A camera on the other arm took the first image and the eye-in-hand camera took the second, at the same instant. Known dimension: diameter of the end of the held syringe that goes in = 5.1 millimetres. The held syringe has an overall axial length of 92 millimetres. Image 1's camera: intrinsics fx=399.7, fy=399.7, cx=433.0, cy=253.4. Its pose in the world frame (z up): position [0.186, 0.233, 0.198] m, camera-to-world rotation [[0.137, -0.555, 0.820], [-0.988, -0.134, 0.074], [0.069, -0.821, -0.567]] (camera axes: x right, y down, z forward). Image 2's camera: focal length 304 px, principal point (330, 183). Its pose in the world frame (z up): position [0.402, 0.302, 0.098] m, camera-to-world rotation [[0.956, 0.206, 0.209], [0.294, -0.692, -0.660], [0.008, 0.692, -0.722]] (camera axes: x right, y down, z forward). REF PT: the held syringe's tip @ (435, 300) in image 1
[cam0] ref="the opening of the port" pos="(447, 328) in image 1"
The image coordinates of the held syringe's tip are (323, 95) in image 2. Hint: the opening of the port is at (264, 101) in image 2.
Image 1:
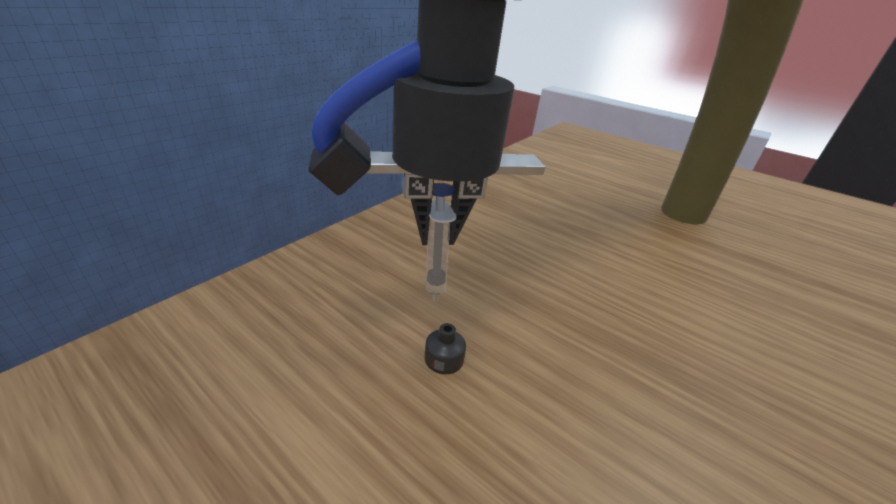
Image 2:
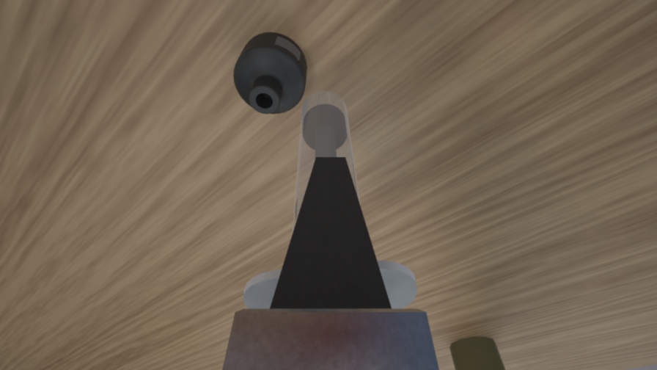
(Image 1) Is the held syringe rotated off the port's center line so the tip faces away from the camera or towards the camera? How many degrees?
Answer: 1 degree towards
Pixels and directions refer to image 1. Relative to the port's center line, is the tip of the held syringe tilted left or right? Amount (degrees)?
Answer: 2 degrees right
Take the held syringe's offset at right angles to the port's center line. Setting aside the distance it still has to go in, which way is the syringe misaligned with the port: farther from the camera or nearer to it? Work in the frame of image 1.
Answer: Farther
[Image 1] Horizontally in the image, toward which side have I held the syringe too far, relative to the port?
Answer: The left.
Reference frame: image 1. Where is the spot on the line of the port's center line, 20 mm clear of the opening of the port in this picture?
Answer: (450, 308)
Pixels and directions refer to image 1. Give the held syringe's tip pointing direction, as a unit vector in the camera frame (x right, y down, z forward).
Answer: [-0.04, 0.83, 0.55]
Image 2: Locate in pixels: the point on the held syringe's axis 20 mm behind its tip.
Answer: (324, 124)
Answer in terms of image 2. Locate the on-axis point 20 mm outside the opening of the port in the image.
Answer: (255, 129)
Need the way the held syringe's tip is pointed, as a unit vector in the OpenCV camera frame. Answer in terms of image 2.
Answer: [-0.03, -0.67, 0.74]
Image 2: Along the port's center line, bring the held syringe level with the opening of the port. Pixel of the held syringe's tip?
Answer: (324, 86)
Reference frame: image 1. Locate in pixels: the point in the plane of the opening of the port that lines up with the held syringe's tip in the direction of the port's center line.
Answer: (434, 307)
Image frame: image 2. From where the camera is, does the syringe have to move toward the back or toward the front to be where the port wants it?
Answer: back
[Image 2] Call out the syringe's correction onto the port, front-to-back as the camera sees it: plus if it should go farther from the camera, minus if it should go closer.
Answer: +11.2 mm
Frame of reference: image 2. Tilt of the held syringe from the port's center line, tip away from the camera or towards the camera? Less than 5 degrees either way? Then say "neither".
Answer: neither
